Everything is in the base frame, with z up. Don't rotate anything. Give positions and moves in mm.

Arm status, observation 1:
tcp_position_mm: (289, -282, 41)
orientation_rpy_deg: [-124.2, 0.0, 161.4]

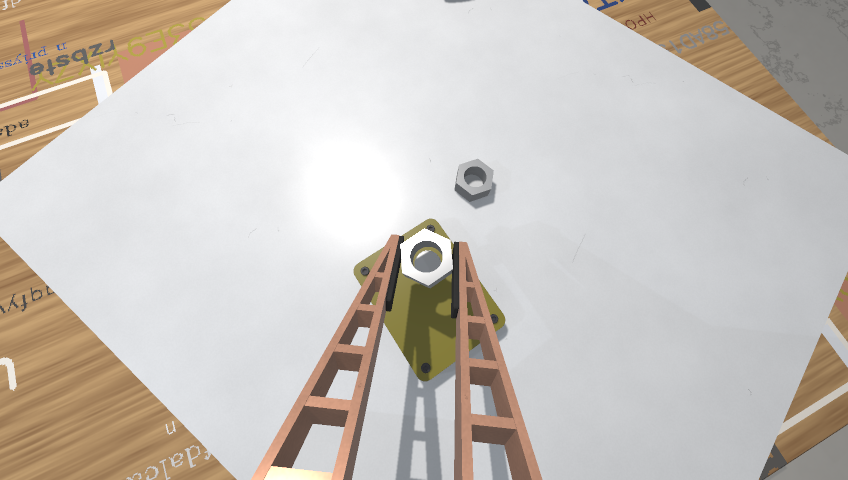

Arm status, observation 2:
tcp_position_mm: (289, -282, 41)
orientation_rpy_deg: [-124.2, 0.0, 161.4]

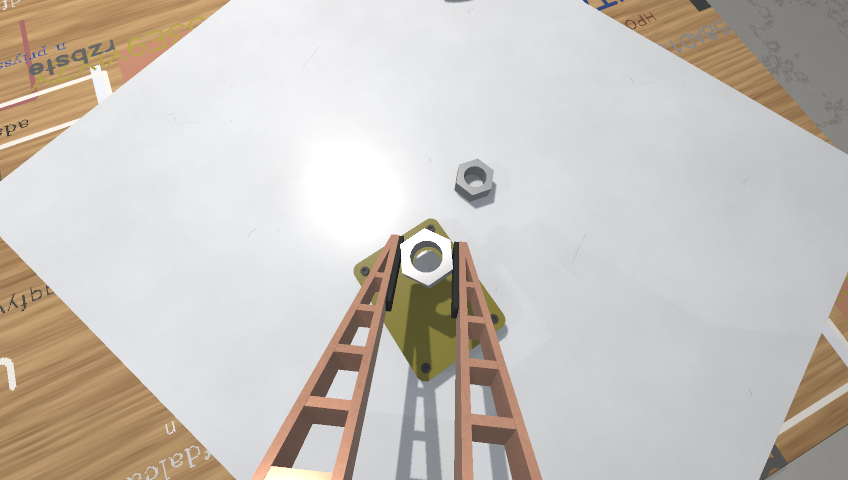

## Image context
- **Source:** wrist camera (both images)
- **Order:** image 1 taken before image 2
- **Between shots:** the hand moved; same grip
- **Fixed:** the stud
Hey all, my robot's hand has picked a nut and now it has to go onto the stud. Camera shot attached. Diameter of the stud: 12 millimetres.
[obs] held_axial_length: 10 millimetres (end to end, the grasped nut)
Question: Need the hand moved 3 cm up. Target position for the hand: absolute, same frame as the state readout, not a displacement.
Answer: (289, -282, 71)
